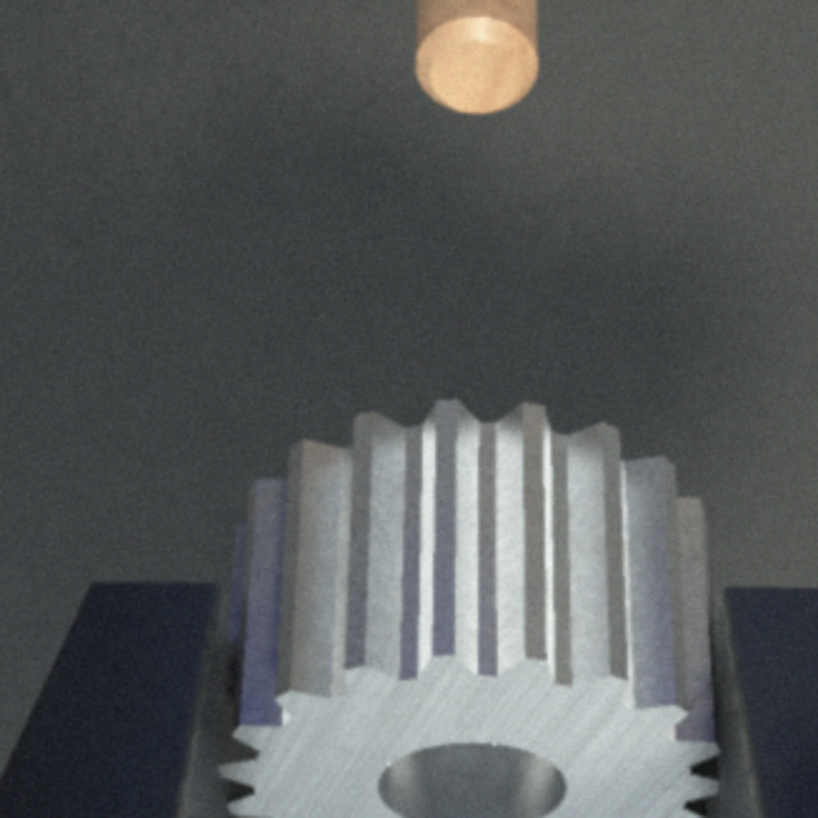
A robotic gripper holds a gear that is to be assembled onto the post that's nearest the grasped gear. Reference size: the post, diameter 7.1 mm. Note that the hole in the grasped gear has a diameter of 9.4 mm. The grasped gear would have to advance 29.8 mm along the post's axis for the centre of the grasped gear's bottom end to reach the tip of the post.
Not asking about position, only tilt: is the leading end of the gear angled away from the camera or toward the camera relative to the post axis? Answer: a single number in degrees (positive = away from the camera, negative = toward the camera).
0

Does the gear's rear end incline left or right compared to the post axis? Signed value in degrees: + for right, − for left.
0

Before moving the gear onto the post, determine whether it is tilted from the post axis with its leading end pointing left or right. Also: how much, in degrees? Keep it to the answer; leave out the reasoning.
0 deg

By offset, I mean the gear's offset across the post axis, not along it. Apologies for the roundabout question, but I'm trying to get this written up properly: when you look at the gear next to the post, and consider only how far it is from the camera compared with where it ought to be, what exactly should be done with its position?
Move it closer to the camera

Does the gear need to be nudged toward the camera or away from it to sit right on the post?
Toward it

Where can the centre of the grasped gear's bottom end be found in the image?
[473, 551]

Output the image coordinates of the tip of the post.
[476, 77]

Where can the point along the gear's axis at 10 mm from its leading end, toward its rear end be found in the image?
[472, 715]

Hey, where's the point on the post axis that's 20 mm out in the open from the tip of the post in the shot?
[476, 346]

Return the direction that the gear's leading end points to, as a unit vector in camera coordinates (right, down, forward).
[-0.01, -0.88, 0.47]

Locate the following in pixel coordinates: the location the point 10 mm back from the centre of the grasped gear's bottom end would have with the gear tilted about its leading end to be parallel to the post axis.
[473, 715]

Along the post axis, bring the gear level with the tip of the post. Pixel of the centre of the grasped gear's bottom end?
[474, 139]
